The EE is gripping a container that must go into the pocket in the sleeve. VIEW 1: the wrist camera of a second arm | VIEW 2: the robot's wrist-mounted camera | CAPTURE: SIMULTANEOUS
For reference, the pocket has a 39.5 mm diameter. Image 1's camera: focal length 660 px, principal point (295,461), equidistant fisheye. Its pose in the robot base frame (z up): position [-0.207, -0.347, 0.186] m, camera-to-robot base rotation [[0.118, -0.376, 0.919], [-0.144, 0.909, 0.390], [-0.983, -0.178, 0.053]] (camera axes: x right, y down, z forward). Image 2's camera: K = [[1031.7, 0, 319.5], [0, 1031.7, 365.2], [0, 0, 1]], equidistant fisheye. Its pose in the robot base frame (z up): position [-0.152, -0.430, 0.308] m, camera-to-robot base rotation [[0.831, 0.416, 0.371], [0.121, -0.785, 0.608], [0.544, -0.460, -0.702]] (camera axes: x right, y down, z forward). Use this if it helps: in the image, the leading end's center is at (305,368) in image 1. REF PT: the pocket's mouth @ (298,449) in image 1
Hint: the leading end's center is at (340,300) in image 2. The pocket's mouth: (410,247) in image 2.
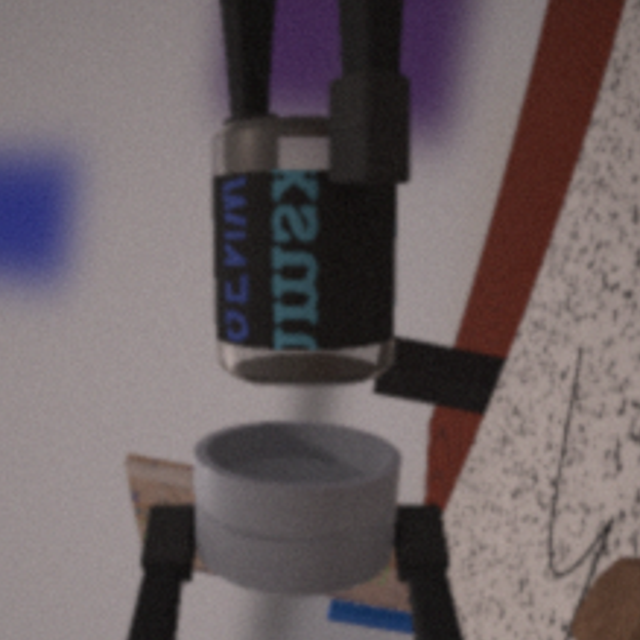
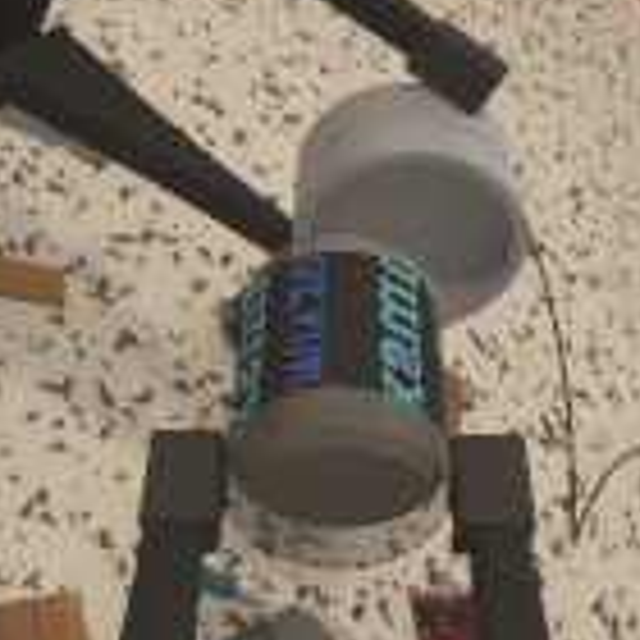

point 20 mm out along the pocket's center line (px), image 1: (301,357)
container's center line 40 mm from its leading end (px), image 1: (304,148)
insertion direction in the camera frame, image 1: [-0.04, 0.94, 0.34]
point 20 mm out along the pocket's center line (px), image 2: (414,324)
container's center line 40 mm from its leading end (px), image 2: (337,490)
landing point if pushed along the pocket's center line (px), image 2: (341,221)
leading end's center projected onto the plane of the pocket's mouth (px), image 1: (300,473)
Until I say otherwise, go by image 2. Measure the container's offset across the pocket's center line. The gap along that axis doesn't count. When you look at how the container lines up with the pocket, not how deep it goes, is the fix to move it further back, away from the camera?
Yes
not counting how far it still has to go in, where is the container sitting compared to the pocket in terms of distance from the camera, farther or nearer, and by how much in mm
nearer, 6.8 mm
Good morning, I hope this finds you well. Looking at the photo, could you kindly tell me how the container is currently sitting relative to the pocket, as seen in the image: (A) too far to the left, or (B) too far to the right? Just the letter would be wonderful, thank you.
A
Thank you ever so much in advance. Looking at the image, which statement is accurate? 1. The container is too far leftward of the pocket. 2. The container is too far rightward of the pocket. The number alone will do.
1
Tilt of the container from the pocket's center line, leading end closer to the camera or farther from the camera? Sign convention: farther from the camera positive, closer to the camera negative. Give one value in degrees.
+3
